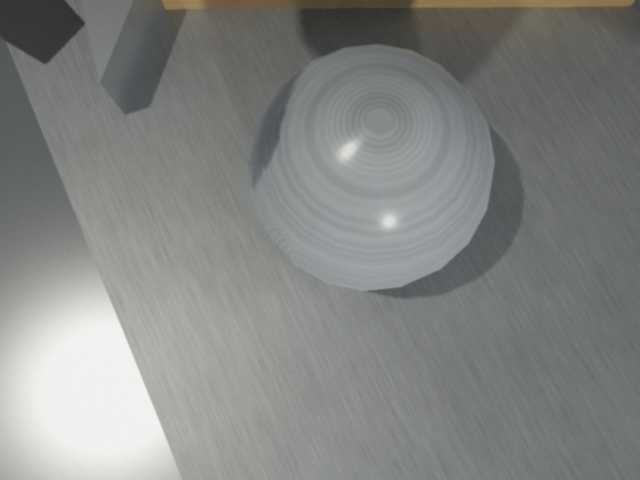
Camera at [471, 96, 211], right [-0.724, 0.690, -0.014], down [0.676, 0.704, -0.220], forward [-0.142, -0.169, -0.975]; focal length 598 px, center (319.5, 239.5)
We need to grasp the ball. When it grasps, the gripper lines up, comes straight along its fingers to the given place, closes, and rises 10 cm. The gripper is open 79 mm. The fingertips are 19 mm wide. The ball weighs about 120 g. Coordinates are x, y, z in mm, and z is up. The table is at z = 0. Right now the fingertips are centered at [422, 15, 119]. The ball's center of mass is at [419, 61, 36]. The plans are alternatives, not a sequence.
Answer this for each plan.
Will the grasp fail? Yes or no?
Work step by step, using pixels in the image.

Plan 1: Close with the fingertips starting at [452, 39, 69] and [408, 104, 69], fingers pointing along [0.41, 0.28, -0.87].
Open fingertips: [224, 155] and [537, 216]
Their height above the table: 69 mm
Way in: clear.
The fingers overlap it by 10 mm from their tips.
They meet a corner or a slope.
That's too steep for friction to hold.
Answer: Yes

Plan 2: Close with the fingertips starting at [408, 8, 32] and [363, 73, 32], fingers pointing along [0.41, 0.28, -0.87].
Open fingertips: [280, 42] and [517, 85]
Their height above the table: 32 mm
Way in: clear.
The fingers overlap it by 8 mm from their tips.
They only catch its edge, so the first finger pushes it aside.
Answer: Yes
